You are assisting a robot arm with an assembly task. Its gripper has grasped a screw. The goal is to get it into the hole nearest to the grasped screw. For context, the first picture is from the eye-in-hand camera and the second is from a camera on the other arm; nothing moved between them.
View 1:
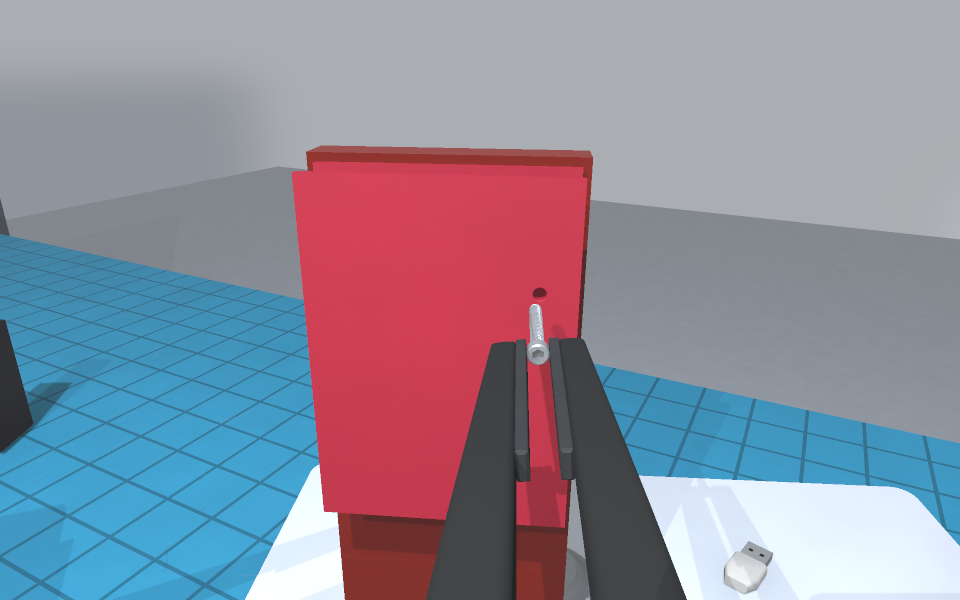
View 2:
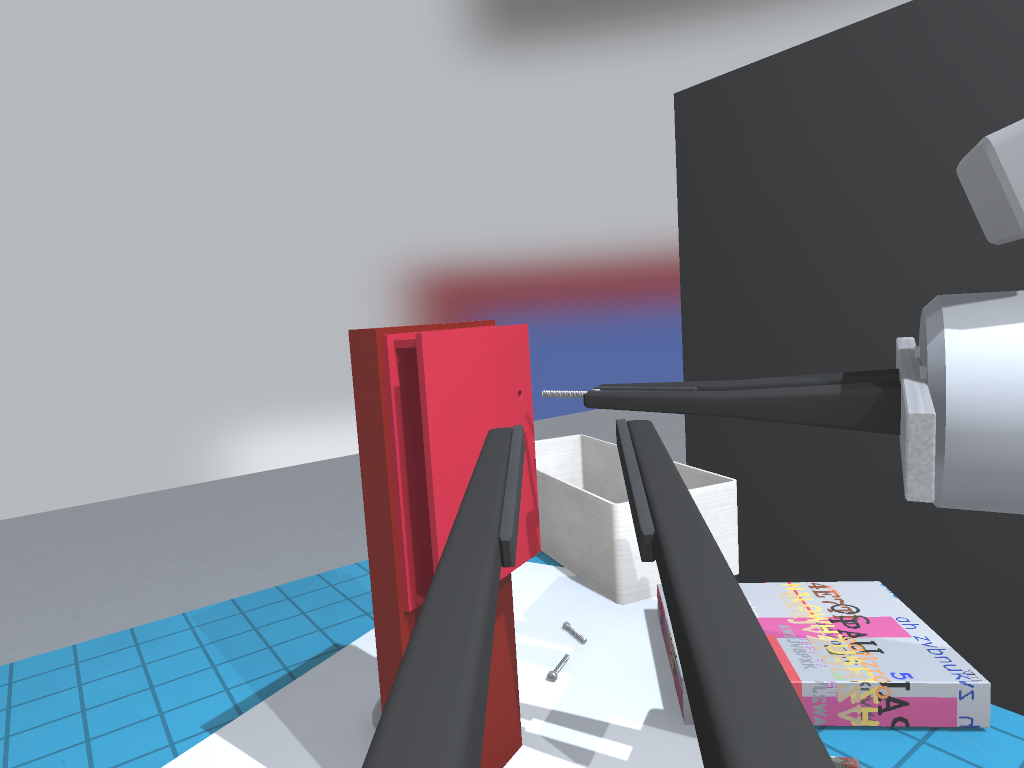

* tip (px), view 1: (535, 309)
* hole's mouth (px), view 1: (539, 294)
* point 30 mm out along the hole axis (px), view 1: (539, 343)
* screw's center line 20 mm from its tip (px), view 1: (537, 345)
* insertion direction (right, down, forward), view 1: [0.09, -0.35, 0.93]
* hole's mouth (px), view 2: (520, 394)
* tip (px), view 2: (543, 393)
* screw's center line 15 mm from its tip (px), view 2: (576, 394)
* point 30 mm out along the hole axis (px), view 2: (584, 395)
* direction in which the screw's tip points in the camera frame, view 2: [-0.87, 0.00, 0.49]
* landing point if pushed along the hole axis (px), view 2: (518, 393)
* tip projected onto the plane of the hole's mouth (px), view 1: (535, 292)
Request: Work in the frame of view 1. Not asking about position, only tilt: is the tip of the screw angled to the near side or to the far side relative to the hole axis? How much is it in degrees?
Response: 0°
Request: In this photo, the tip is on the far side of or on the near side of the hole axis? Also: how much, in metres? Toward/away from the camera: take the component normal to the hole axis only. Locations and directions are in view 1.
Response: near side, 0.0005 m
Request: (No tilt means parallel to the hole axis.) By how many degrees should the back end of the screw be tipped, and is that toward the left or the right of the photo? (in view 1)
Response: 2°, toward the left.
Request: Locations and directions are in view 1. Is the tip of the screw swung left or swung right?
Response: It's swung left.
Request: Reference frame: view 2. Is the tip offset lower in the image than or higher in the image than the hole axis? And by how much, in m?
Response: higher, 0.0004 m
